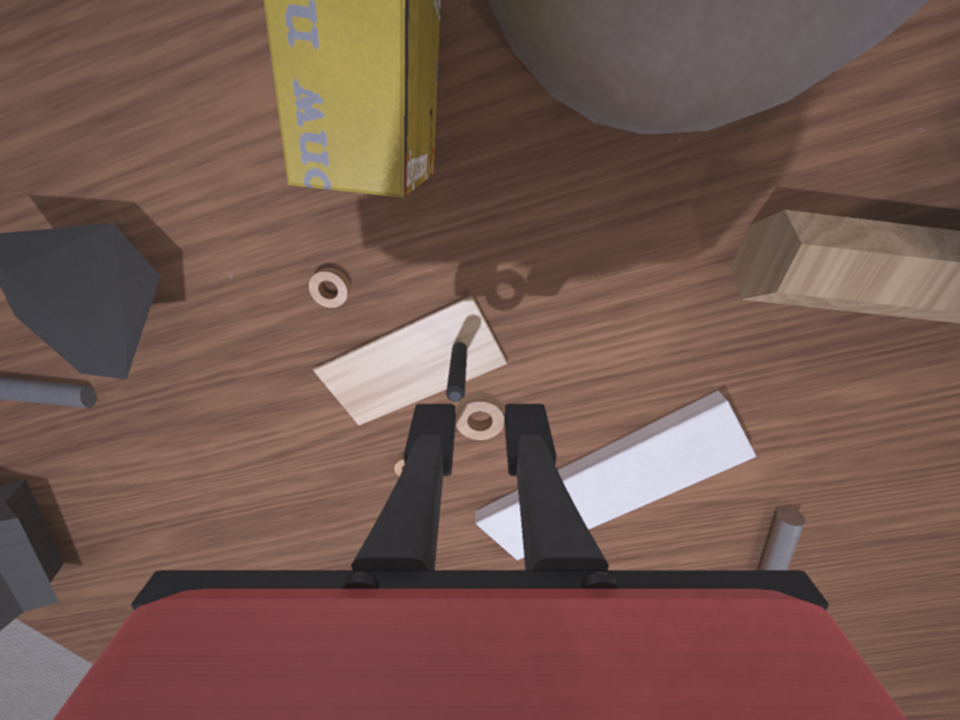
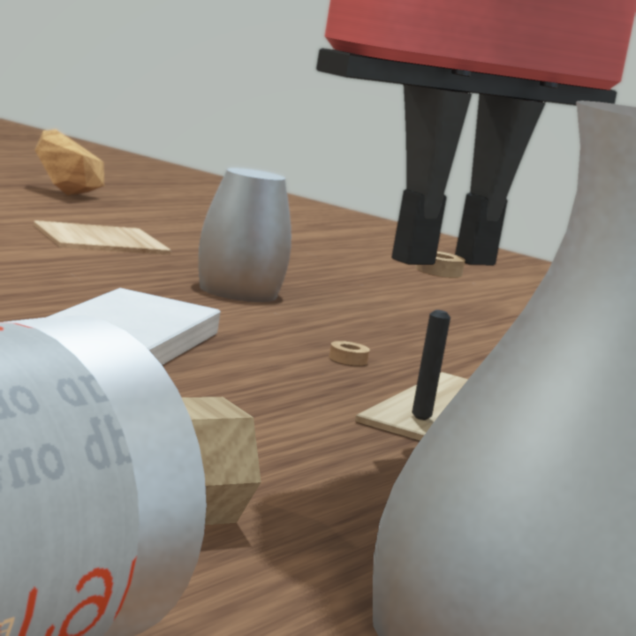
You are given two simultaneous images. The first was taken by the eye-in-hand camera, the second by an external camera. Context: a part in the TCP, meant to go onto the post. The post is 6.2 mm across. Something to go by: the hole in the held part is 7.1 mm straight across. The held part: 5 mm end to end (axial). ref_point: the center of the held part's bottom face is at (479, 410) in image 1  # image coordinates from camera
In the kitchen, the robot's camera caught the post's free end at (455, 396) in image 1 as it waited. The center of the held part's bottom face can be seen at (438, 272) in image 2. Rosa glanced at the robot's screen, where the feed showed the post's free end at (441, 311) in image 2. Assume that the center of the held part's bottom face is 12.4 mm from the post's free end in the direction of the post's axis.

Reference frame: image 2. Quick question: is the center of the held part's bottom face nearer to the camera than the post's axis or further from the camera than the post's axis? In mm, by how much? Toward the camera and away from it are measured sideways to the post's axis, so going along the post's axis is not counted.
nearer, 8.4 mm
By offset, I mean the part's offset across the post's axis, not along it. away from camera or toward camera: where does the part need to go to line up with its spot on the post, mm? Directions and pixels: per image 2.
away from camera, 8.4 mm
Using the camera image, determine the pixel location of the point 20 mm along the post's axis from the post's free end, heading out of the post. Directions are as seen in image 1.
(451, 439)
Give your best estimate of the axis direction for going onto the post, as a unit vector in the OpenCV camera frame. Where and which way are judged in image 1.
[0.00, -0.50, 0.87]
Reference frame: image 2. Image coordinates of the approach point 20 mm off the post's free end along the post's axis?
(453, 243)
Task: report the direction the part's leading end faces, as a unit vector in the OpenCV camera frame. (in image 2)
[-0.16, 0.96, 0.22]
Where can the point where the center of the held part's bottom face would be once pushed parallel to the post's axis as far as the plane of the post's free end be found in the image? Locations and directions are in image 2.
(430, 315)
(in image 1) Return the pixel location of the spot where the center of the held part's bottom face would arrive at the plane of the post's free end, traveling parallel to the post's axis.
(479, 386)
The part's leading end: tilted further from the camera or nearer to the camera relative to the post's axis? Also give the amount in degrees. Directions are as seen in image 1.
0.0 degrees
